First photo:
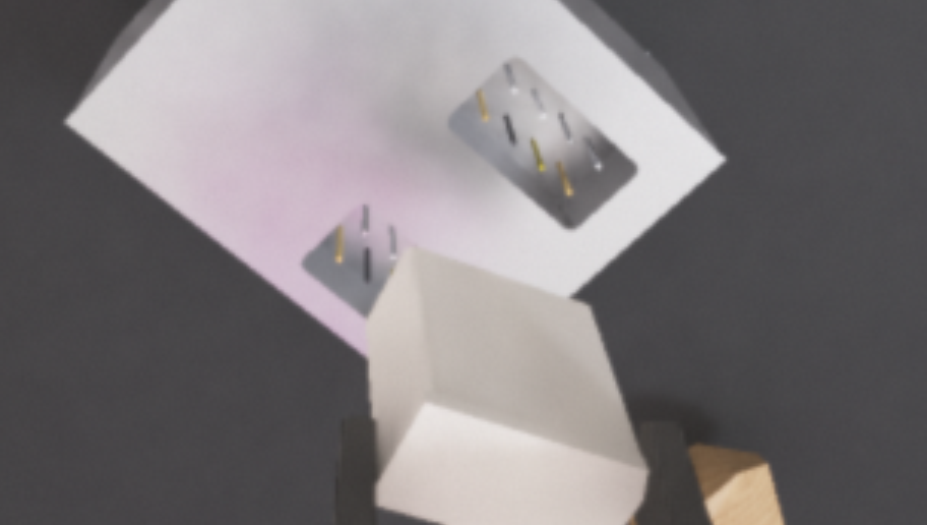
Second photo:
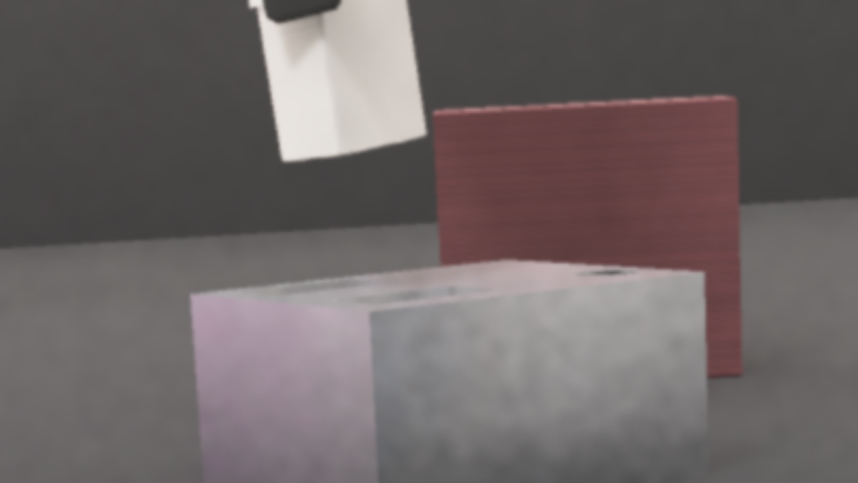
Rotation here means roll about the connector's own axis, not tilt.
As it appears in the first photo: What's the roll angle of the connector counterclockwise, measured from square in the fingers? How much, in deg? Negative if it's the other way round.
-23
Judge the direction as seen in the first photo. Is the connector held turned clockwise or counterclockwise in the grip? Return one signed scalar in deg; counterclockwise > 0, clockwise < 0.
-23
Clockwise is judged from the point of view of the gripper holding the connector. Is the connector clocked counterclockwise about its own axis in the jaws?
No
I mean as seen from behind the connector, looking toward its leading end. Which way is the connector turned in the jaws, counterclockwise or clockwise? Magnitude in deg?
Clockwise, 23°
